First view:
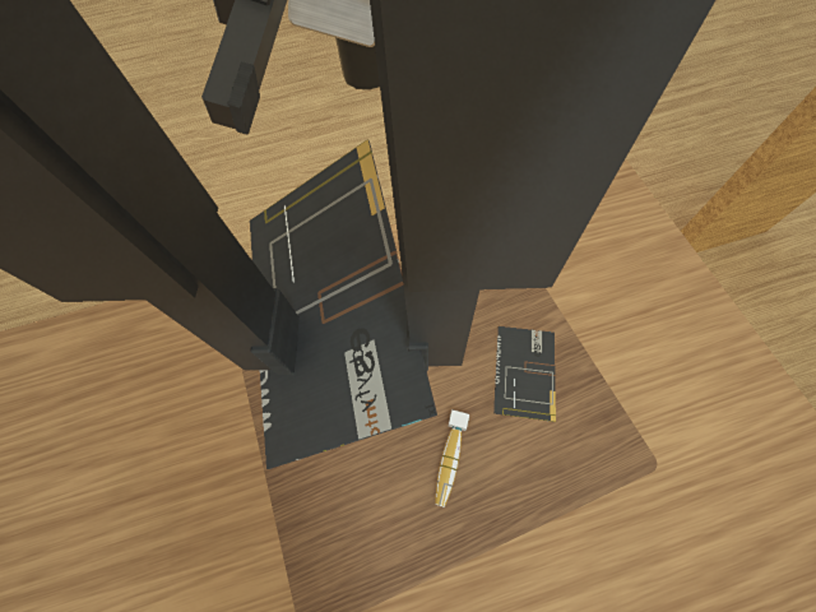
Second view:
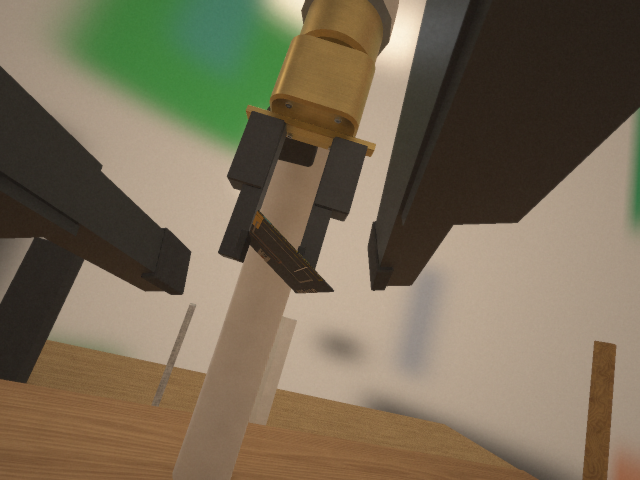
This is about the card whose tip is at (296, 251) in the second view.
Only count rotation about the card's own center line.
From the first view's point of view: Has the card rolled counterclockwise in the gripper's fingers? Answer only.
yes
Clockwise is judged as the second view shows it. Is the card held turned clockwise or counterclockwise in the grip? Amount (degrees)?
clockwise, 28°
